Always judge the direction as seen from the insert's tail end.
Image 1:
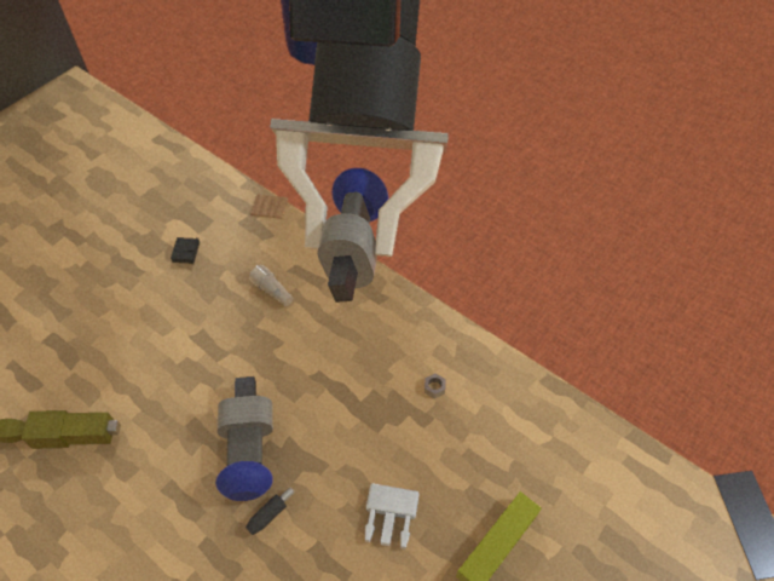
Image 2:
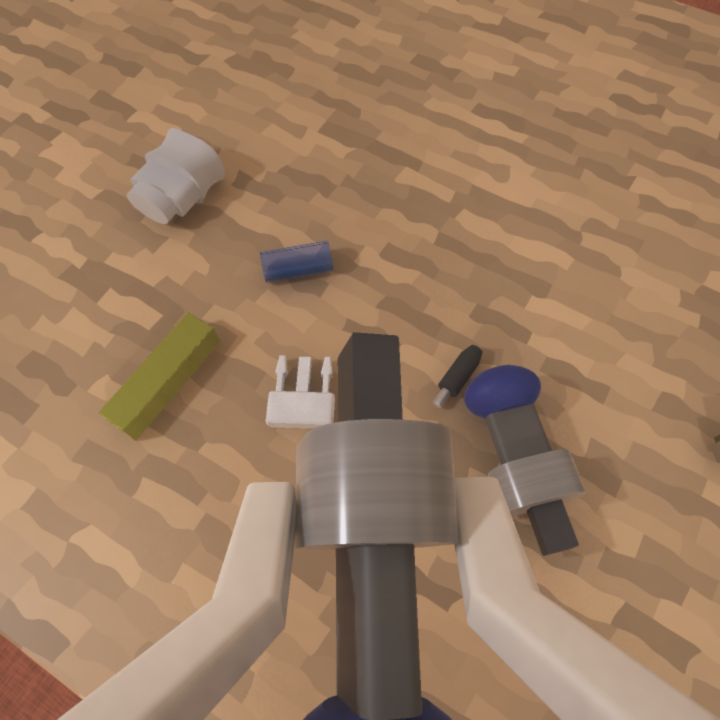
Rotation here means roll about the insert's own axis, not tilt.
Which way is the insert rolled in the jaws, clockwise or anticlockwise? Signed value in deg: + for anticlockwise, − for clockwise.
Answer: -15
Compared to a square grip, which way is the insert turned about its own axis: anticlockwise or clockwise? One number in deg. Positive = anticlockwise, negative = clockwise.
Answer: -15
